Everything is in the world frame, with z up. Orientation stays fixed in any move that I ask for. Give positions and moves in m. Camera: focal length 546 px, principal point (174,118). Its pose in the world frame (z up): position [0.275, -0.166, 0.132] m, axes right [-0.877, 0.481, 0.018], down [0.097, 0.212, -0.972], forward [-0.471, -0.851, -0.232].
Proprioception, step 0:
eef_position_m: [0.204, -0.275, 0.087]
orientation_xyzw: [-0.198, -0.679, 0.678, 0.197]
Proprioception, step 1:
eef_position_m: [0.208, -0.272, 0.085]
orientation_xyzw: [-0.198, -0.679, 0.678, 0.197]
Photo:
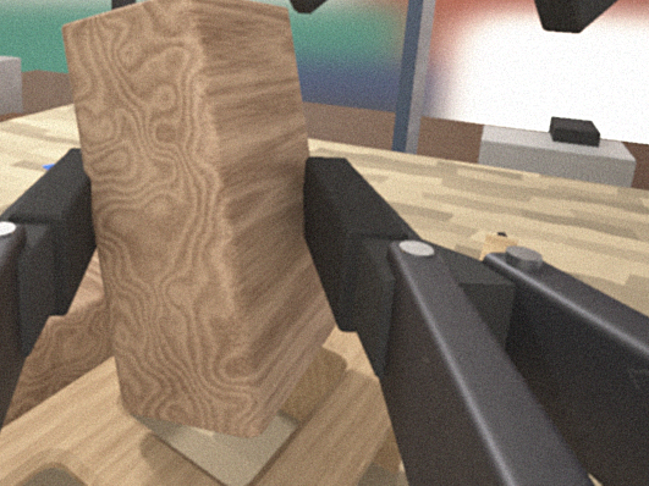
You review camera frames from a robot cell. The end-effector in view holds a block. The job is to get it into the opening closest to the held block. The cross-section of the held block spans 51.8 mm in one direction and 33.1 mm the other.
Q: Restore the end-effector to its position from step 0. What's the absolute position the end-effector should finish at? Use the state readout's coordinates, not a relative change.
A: [0.204, -0.275, 0.087]

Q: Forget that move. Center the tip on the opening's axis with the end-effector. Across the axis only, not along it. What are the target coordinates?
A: [0.204, -0.275, 0.085]

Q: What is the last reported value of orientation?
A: [-0.198, -0.679, 0.678, 0.197]
